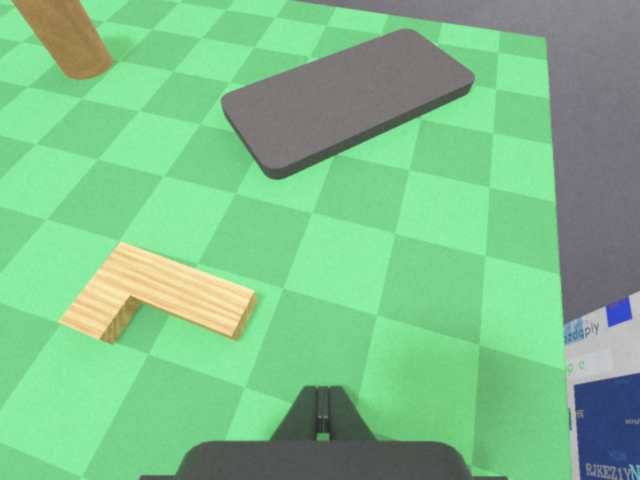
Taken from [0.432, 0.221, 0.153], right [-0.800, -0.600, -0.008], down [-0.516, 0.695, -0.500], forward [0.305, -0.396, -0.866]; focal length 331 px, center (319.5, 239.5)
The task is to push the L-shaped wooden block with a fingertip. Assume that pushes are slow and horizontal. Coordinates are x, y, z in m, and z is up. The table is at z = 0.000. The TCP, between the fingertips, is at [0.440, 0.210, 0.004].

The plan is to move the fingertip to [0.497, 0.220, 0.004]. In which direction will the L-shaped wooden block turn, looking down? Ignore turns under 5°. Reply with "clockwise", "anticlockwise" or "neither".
neither

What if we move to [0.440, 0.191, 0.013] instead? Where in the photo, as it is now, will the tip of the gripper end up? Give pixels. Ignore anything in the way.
[351, 349]
